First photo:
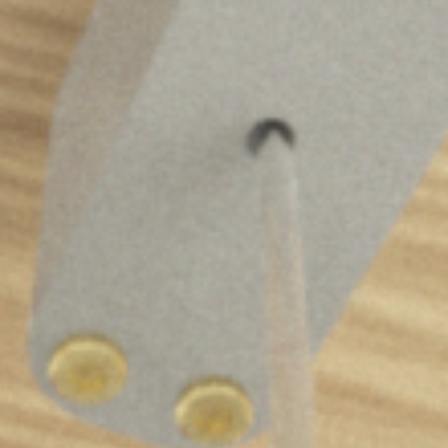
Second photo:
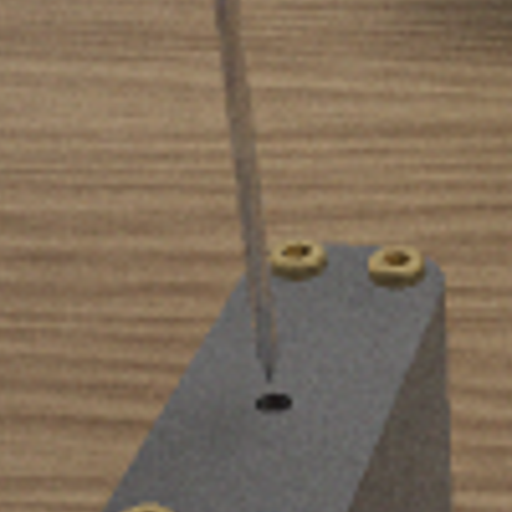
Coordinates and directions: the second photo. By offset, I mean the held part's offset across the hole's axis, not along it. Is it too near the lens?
No
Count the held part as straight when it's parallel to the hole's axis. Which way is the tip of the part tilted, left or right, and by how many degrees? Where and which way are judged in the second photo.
Right, 2 degrees
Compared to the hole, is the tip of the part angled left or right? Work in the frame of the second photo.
Right.
